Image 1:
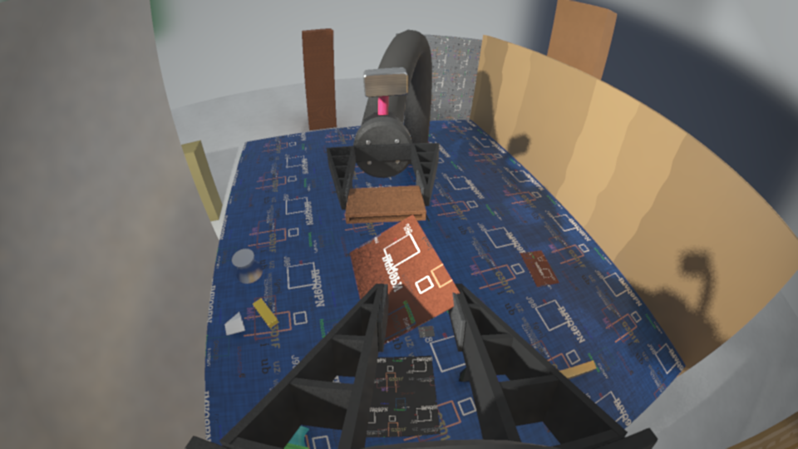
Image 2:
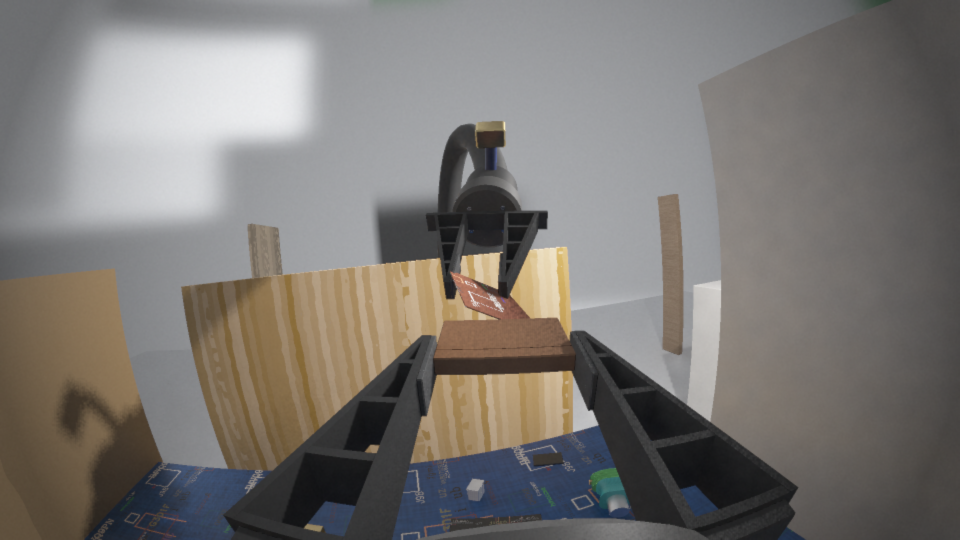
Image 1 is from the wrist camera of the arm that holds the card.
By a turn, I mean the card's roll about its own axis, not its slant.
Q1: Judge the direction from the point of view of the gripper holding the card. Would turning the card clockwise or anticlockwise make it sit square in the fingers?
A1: clockwise
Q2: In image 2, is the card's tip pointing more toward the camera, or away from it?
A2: toward
